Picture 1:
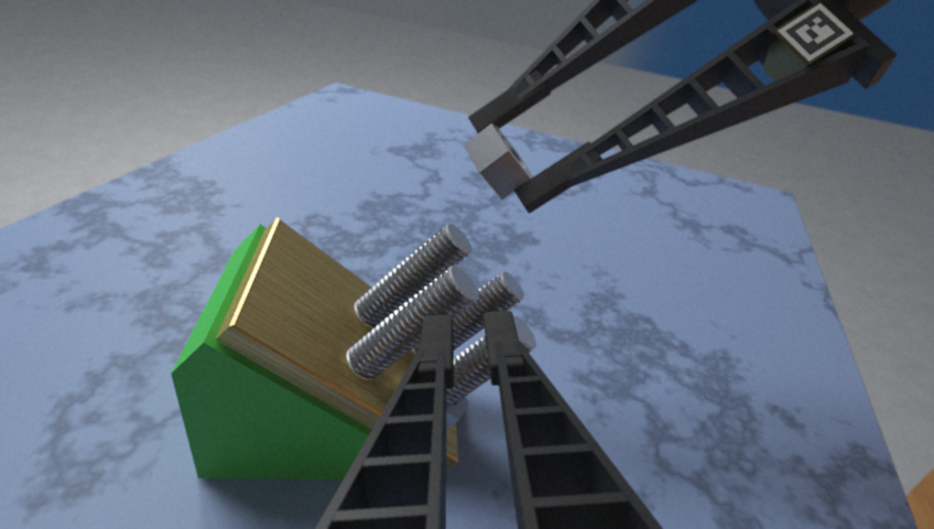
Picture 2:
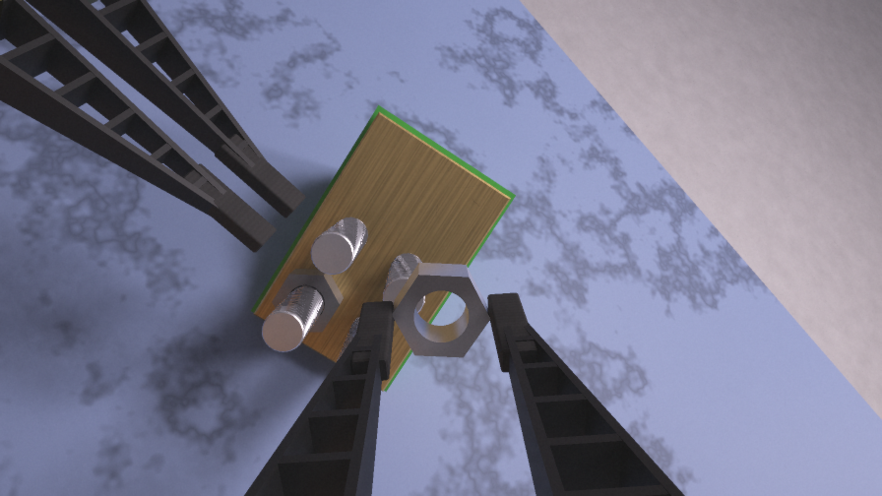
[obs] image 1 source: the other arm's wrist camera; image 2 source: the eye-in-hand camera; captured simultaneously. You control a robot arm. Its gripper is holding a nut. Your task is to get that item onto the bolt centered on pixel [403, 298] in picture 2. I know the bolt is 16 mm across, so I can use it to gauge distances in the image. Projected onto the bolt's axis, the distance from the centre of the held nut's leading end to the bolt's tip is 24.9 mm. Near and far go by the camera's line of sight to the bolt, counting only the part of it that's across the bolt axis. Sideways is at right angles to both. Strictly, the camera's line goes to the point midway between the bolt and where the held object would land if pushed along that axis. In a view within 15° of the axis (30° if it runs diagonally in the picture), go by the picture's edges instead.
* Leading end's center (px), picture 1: (485, 173)
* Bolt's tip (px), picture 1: (460, 237)
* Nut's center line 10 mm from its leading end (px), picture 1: (506, 157)
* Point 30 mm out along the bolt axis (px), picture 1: (516, 191)
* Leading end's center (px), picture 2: (440, 301)
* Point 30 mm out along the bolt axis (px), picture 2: (401, 320)
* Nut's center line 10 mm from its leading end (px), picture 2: (441, 312)
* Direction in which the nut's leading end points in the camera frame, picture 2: [-0.02, -0.24, 0.97]
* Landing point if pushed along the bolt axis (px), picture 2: (438, 285)
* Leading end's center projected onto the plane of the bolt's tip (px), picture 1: (441, 212)
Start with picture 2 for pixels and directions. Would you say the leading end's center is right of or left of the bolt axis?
Right
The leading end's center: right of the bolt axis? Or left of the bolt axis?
Right
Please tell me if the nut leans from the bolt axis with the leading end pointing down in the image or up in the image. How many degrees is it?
5.8 degrees up
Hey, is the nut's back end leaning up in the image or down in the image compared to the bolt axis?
Down
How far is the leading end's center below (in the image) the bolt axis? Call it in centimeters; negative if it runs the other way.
-0.48
